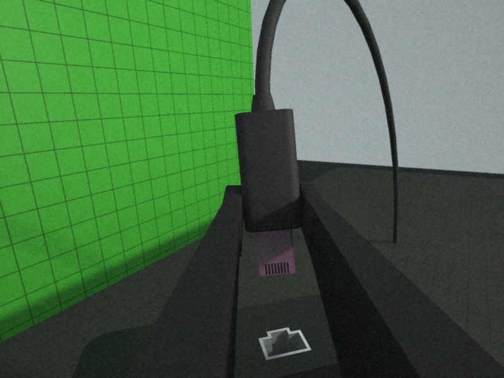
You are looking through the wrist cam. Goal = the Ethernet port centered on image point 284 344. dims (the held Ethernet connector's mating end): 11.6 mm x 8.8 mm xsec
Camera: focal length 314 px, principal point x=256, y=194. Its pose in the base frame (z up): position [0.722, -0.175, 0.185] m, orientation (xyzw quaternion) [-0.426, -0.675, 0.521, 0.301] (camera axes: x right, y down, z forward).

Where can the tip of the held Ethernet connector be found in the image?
x=276, y=272
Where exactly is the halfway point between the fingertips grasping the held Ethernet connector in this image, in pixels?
x=270, y=201
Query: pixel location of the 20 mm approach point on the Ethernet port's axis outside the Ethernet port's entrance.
x=283, y=287
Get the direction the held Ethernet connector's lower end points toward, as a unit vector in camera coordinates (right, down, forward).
[0.09, 0.99, 0.07]
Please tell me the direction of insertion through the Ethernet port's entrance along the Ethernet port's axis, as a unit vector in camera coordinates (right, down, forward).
[0.04, 0.96, 0.28]
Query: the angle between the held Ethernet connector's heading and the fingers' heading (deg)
107
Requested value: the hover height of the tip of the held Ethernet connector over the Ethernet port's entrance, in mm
19
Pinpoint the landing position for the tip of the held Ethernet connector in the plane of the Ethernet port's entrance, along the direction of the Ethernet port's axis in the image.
x=278, y=320
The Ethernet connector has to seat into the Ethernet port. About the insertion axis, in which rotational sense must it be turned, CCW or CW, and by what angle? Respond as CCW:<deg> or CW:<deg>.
CCW:13
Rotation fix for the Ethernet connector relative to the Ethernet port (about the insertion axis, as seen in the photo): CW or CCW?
CCW
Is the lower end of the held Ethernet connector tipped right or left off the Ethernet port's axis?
Right
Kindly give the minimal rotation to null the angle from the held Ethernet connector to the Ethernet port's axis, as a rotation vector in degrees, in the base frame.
[-8, 9, 0]
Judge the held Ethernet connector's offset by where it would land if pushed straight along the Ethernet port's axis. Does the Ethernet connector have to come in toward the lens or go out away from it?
in
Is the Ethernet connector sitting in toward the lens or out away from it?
out
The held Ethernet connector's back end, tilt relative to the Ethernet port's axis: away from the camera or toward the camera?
Away
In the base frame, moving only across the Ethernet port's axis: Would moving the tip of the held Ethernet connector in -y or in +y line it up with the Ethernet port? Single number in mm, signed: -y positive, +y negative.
-6
